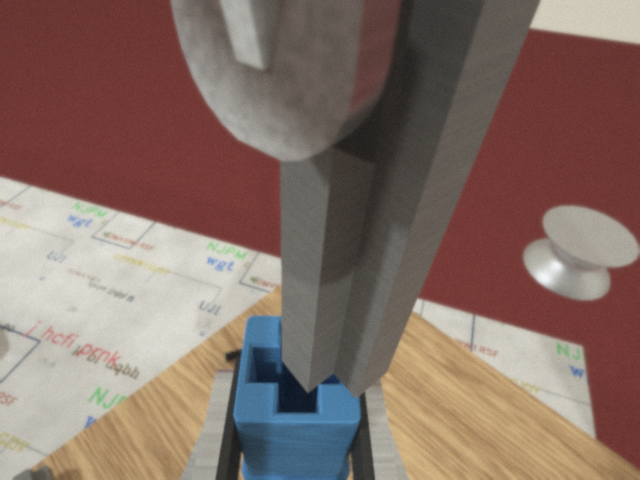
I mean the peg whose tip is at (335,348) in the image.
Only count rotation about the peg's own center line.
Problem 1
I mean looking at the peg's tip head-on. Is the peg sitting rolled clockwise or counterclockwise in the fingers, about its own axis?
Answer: counterclockwise
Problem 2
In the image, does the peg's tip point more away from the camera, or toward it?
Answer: away
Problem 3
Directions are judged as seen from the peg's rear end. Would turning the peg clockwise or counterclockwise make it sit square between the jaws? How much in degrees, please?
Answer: counterclockwise, 12°
